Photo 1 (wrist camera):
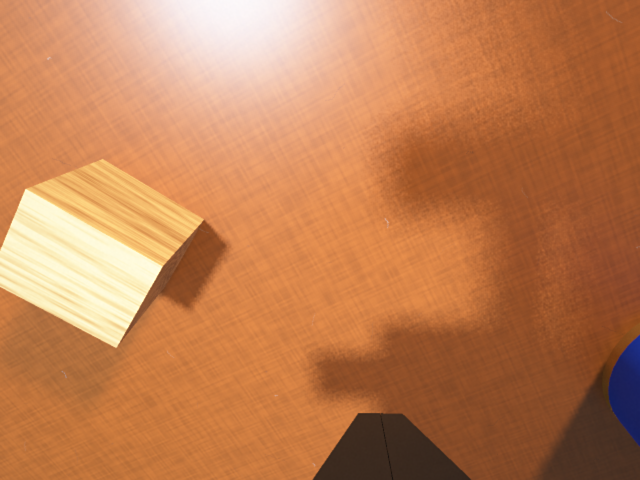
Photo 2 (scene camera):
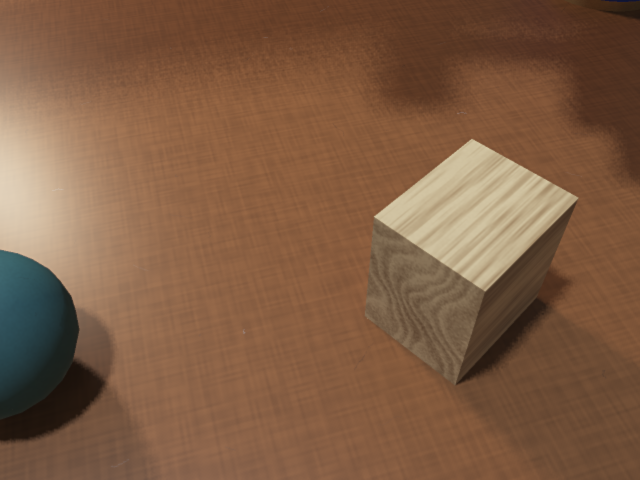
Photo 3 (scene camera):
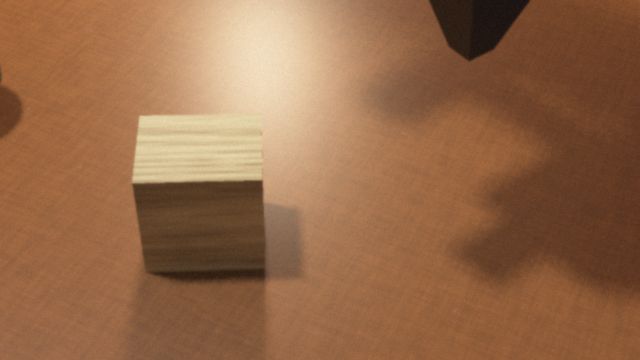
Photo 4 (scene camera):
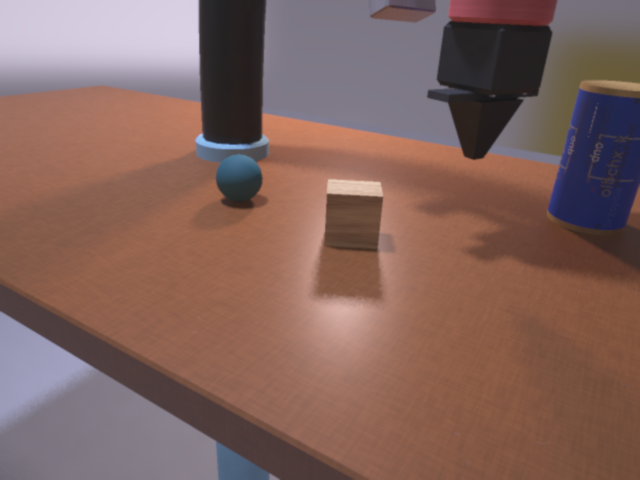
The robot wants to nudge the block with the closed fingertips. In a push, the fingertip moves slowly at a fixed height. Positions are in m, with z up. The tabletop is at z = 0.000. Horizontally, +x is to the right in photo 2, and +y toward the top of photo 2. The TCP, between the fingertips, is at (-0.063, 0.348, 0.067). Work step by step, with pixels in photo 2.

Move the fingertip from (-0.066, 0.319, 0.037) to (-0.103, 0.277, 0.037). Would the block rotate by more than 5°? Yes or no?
Center of mass: (463, 261)
Path: (595, 102) to (504, 194)
The line of the push goes through the center of mass.
That leaves almost no lever to turn it.
Answer: No
